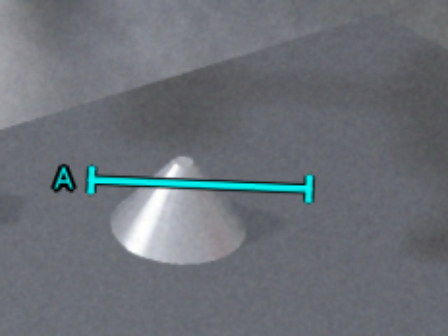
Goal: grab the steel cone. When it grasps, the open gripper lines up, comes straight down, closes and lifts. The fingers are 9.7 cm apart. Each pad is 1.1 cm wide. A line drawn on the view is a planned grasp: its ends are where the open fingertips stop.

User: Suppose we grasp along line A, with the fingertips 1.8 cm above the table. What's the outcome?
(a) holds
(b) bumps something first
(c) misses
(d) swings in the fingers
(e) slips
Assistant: e
